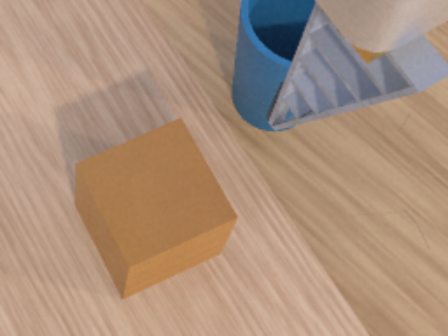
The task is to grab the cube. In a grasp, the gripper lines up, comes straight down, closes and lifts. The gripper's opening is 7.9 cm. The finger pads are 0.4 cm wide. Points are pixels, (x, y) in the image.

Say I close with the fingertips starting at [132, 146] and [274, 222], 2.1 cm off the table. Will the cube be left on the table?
Yes.
